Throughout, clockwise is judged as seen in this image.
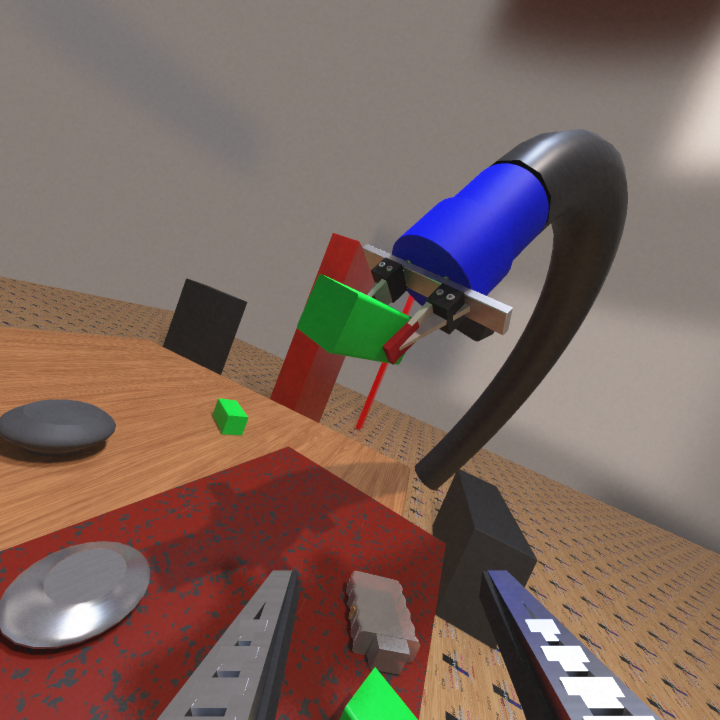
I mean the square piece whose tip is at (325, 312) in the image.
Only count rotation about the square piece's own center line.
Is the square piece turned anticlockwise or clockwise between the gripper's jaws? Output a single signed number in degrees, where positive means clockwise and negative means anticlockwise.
-2
